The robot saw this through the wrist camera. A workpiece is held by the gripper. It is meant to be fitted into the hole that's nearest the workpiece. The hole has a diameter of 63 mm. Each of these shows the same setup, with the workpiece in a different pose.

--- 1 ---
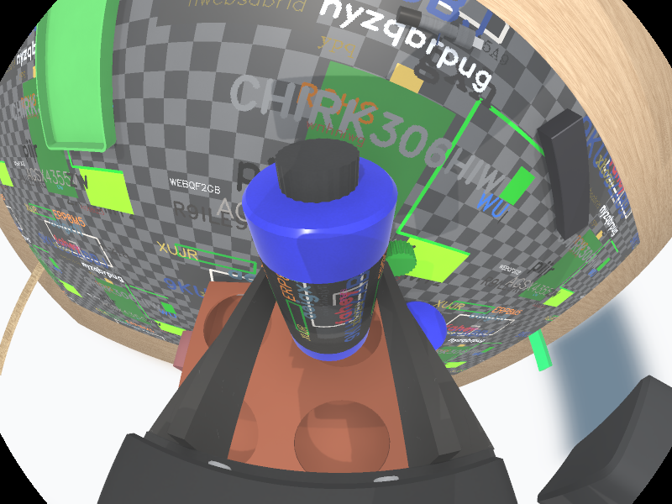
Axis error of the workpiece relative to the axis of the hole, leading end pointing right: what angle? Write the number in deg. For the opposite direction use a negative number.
0

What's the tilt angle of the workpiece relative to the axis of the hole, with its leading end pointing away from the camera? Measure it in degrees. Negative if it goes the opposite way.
0

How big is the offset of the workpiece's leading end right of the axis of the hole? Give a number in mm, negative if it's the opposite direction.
-9.1
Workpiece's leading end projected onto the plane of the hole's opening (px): (329, 325)

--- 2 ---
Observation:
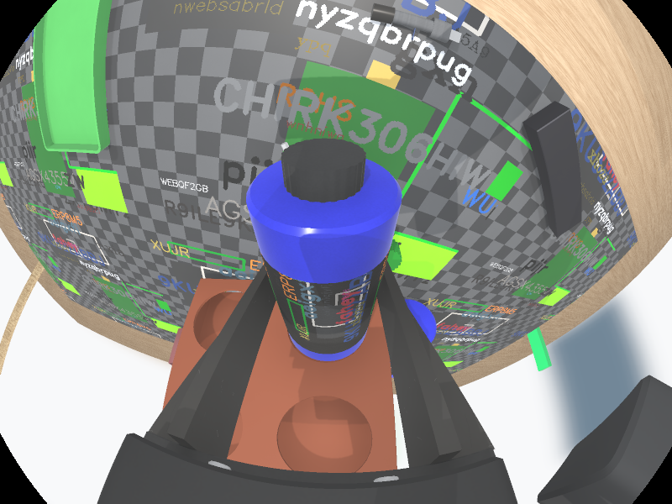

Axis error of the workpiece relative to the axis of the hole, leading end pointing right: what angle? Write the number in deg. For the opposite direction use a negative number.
-2

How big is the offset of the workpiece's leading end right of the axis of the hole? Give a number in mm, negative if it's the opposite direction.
0.6
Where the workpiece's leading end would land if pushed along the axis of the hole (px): (327, 325)

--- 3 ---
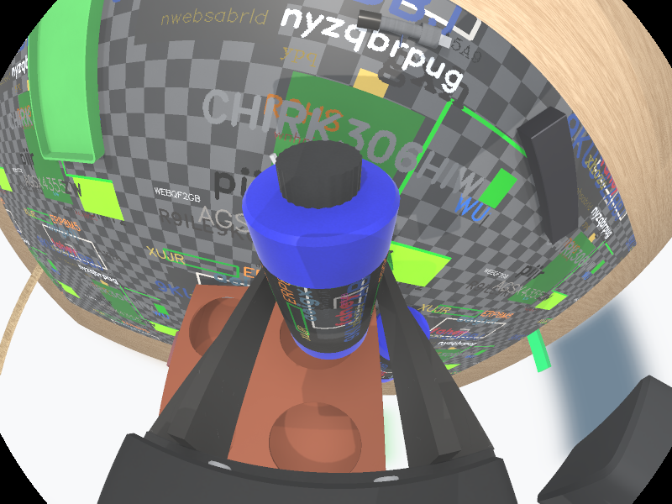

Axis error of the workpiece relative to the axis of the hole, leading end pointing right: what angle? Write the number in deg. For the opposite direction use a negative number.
0

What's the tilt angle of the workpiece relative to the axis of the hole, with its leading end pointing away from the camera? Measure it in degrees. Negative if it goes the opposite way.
2

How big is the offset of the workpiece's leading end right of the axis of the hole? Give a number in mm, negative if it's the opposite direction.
9.3
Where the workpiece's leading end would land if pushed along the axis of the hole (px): (329, 325)

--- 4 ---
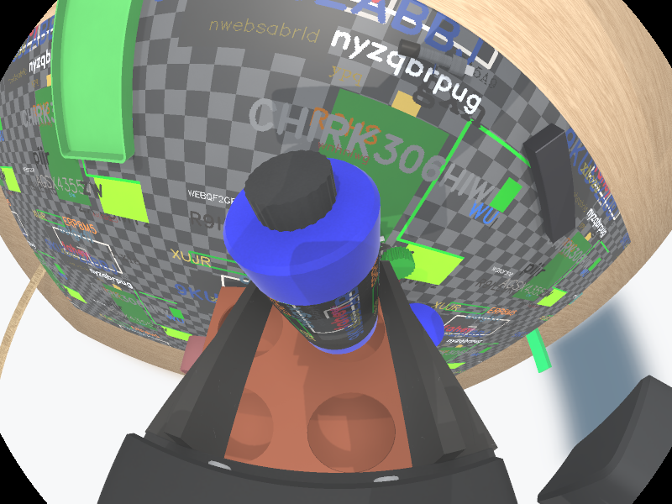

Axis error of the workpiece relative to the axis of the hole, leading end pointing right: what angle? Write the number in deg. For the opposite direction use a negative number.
7

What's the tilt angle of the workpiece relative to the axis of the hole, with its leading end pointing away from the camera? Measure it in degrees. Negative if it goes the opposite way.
9

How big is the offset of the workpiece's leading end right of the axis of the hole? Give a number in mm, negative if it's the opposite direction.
-7.7
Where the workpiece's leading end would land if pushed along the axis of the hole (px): (339, 326)

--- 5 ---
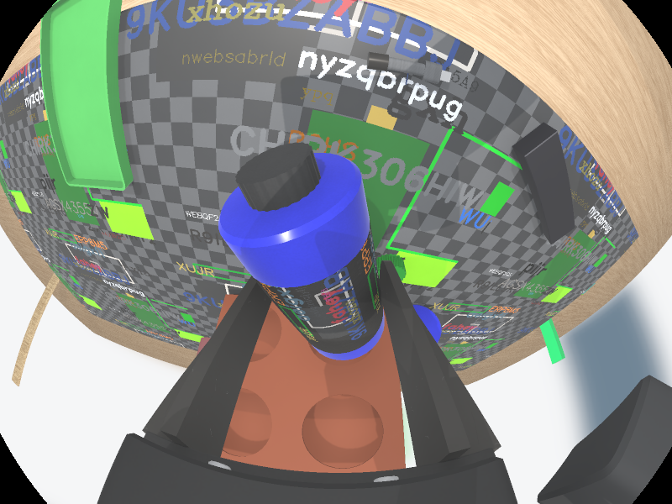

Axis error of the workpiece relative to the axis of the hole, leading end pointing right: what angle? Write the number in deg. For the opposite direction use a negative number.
9

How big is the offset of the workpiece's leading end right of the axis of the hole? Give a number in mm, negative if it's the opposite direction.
3.7
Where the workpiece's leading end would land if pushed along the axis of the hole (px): (346, 337)
